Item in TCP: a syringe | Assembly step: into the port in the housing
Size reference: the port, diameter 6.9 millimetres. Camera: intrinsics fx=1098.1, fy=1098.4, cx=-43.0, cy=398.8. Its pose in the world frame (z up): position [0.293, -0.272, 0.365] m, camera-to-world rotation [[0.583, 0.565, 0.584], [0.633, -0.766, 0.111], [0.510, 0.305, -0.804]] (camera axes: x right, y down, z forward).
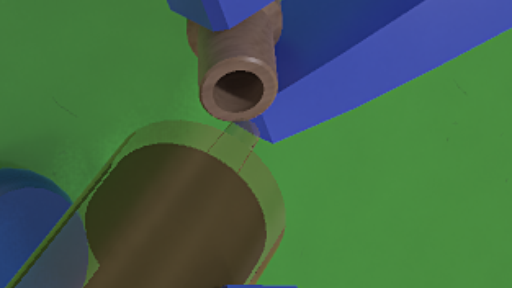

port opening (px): [238, 91]
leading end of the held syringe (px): [244, 132]
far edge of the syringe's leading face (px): [244, 146]
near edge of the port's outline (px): [236, 70]
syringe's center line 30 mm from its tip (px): [144, 273]
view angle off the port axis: 35.4 deg
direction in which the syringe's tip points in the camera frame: [0.52, -0.67, 0.52]
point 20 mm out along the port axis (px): [243, 186]
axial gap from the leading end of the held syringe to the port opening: 11 mm
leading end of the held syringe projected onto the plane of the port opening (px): [240, 84]
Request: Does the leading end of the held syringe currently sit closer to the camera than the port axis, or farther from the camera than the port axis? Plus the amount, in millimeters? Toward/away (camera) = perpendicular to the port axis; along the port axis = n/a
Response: closer, 1 mm
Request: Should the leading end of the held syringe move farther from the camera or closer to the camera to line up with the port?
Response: farther
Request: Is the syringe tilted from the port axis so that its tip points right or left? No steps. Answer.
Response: right
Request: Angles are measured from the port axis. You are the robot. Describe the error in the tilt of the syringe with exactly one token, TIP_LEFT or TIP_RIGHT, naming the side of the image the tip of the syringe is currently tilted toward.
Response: TIP_RIGHT
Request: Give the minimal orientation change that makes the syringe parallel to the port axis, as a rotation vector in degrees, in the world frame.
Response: [-20, 9, 10]
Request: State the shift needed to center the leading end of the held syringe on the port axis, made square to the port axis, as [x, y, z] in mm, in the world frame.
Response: [0.9, -0.6, -0.6]
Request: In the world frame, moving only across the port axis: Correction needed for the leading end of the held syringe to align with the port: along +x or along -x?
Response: +x
